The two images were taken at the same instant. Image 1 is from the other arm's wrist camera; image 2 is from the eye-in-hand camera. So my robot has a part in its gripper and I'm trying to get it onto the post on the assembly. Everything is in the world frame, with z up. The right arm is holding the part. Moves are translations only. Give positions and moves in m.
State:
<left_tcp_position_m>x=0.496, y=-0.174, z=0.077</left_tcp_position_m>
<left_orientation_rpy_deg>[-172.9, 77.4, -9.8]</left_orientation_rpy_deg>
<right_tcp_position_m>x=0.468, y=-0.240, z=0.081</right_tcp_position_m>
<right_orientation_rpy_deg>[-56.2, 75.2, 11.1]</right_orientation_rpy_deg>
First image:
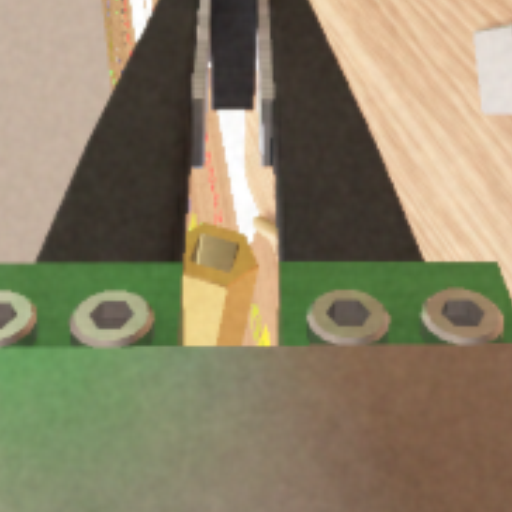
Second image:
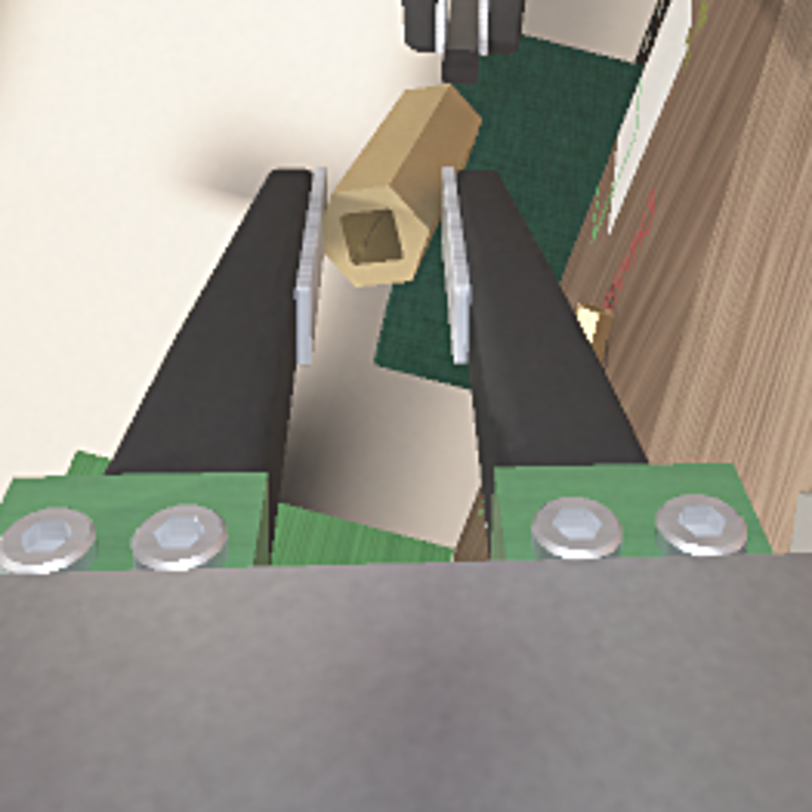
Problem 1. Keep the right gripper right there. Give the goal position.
x=0.468, y=-0.240, z=0.081

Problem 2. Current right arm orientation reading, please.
[-56.2, 75.2, 11.1]
